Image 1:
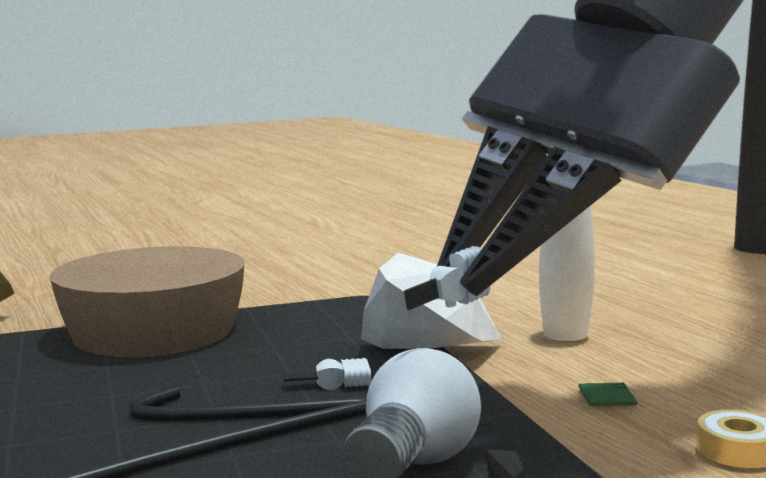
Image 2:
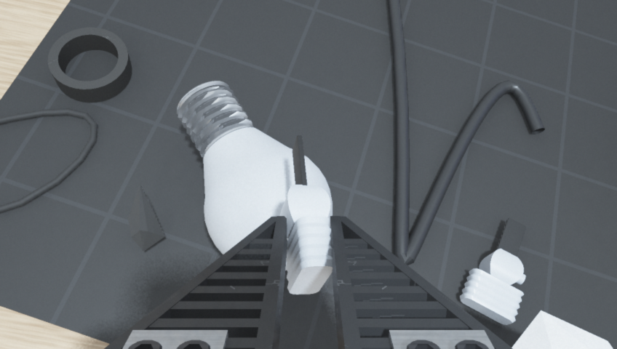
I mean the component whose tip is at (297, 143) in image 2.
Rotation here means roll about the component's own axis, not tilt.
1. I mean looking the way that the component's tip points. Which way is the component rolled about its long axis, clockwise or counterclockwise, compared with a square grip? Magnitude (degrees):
clockwise, 12 degrees

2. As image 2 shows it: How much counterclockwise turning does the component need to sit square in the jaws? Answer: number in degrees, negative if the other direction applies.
12

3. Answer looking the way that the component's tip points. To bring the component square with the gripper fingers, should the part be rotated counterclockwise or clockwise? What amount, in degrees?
counterclockwise, 12 degrees

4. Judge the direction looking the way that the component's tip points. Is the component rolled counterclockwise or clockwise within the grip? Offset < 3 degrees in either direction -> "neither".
clockwise
